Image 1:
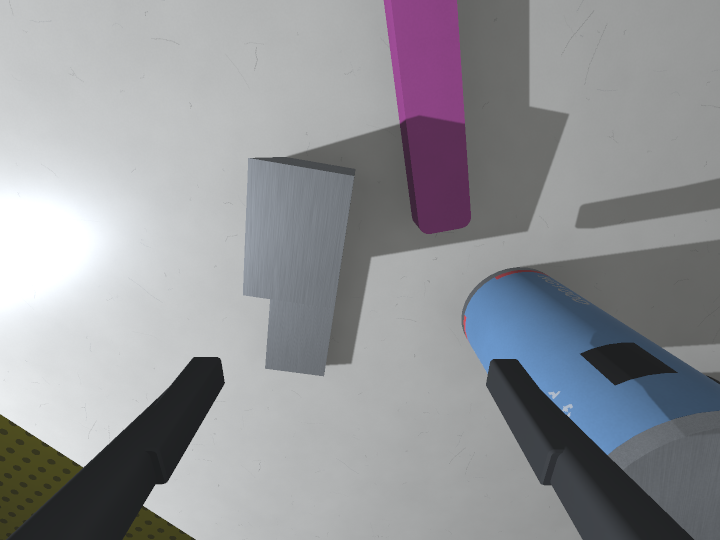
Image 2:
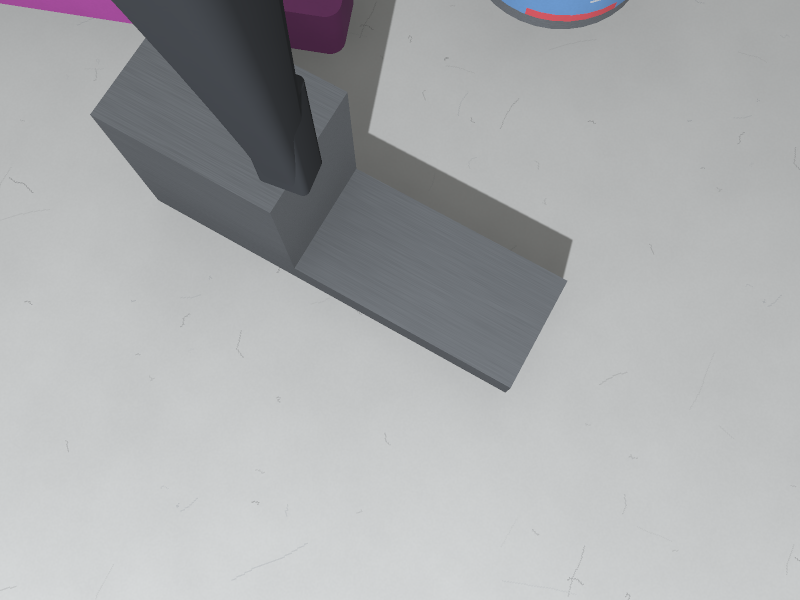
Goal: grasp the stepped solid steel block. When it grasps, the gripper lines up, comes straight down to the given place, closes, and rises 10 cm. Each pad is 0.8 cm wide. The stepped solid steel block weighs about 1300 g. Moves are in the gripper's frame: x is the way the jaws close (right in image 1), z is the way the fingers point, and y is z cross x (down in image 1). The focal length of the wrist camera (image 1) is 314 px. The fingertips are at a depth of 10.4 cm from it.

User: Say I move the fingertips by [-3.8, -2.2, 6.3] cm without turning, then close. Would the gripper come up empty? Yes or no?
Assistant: No

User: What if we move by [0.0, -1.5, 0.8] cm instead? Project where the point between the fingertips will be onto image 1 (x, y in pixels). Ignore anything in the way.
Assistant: [356, 318]

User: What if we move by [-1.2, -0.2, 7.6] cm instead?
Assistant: [335, 279]

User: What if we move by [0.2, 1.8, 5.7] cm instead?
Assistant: [359, 328]

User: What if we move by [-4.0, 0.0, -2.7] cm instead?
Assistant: [194, 442]

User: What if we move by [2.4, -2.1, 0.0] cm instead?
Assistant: [433, 314]

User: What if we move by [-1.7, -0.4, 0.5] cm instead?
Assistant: [305, 352]

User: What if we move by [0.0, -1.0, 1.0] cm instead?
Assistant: [356, 329]

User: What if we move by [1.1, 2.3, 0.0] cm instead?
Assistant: [386, 426]
